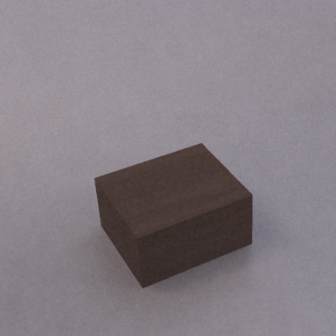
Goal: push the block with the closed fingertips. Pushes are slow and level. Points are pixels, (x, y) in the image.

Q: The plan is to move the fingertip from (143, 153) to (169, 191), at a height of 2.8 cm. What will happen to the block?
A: It slides along with almost no turn.
